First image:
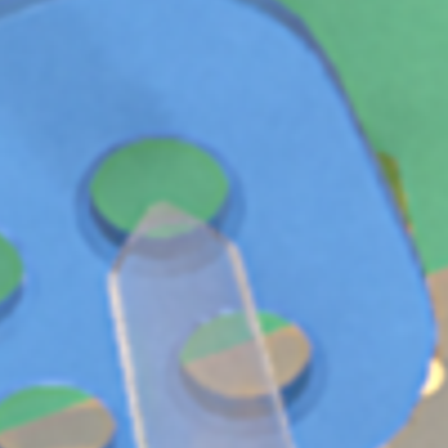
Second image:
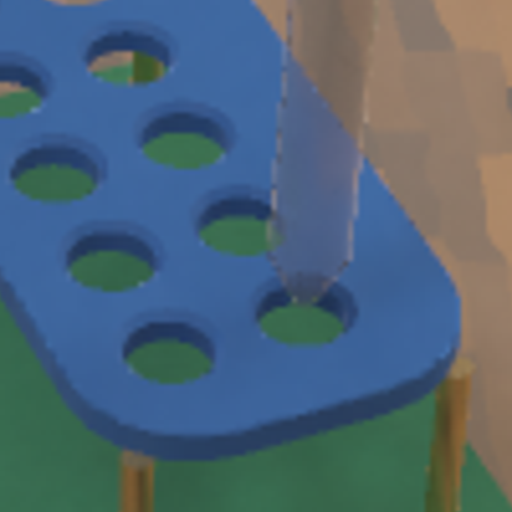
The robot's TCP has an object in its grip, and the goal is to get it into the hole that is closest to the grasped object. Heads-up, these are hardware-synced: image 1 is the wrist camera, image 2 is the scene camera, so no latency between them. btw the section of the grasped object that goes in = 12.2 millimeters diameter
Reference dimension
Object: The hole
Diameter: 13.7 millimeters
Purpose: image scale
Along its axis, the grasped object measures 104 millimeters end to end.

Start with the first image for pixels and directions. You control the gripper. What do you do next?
Tilt the object's rear end 6 degrees left, pivoting on its tip. Then guide it straight in.
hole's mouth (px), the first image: (160, 207)
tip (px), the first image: (162, 215)
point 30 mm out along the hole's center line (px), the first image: (165, 398)
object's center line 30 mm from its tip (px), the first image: (205, 405)
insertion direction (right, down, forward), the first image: [-0.07, -0.51, 0.85]
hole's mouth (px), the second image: (302, 309)
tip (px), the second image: (304, 301)
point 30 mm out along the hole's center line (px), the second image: (314, 154)
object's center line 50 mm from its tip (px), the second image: (327, 62)
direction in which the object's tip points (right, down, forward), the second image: [-0.06, 0.63, 0.77]
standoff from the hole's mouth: 1.6 mm
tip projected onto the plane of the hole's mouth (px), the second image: (303, 310)
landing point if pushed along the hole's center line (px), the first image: (162, 206)
